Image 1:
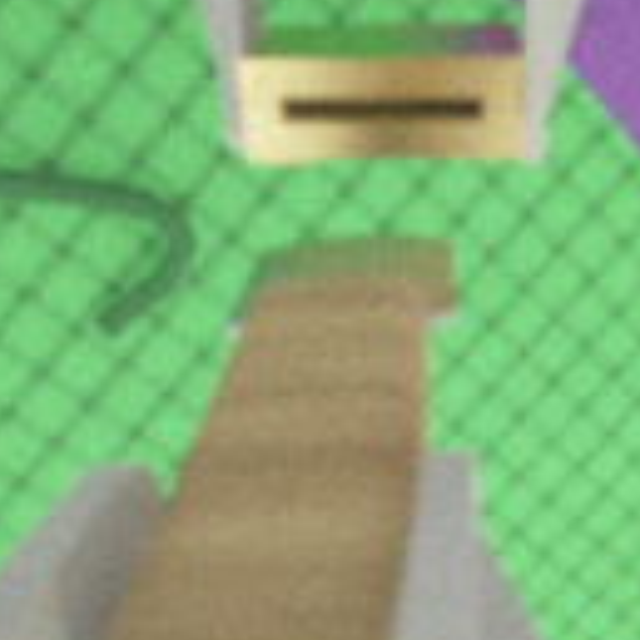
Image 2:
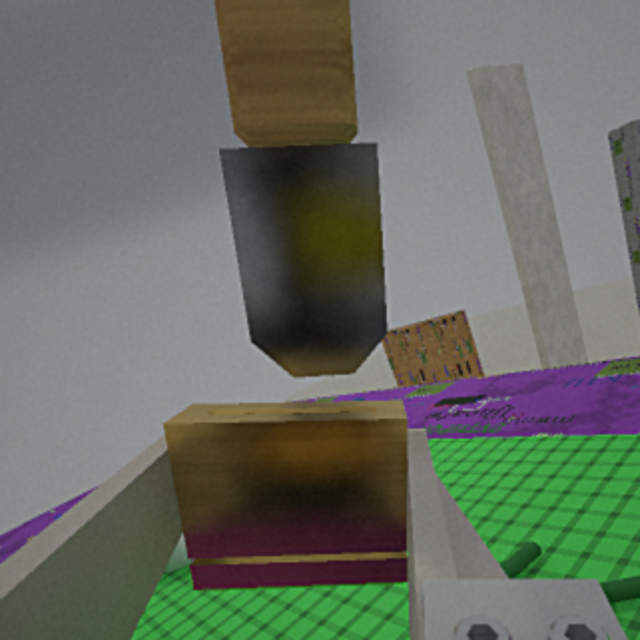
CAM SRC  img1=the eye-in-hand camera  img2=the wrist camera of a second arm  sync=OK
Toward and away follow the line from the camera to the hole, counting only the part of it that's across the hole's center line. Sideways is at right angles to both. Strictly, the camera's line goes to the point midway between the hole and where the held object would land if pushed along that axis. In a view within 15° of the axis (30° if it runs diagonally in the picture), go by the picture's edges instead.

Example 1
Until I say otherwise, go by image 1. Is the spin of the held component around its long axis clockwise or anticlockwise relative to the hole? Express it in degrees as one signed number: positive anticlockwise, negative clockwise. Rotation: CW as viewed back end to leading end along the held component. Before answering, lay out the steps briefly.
Across its leading end, its midline runs from (317,238) to (402,233)
Matched to the hole, that would run from (317,237) to (402,235)
So it's rolled about 2° anticlockwise
Answer: 2
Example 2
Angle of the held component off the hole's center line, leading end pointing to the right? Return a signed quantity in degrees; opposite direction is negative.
-1
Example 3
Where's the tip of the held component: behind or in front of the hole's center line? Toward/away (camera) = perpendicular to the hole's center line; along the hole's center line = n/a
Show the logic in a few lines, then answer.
Image 1: leading end at (359,236), hole at (382,109)
Image 2: leading end at (324,375), hole at (292,410)
Let g be the gap along the axis, d the offset away from image 1's camera, and s the offset to the right in image 1
s ≈ 2.8 mm
In image 1 it looks 18.0 mm out along the axis: 0.22 g + 0.98 d - 0.03 s = 18.0
In image 2 it looks 7.0 mm out along the axis: 0.97 g + 0.2 d + 0.13 s = 7.0
Solving: g = 3.2 mm, d = 17.7 mm
Answer: behind
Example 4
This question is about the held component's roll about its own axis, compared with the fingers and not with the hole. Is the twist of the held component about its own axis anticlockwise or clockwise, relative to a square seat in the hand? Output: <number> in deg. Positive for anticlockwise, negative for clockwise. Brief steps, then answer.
Across its leading end, its midline runs from (317,238) to (402,233)
Square in the fingers, that would run from (317,238) to (402,234)
So it's rolled about 0°
Answer: 0
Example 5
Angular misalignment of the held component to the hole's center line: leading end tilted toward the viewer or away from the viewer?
away
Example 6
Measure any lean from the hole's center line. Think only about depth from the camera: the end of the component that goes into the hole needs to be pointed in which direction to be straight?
Toward the camera
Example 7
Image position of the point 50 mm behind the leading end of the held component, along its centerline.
(336,349)
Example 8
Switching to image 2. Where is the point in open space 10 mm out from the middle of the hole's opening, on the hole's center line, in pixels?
(287,354)
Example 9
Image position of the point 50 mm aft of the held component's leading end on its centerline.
(292,86)
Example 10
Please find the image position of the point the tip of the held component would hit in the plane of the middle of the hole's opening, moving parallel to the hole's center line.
(325,390)
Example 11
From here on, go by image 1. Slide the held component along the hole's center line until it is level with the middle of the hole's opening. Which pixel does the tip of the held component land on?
(361,229)
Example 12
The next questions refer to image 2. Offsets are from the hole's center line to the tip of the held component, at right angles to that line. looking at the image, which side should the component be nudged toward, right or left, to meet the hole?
left
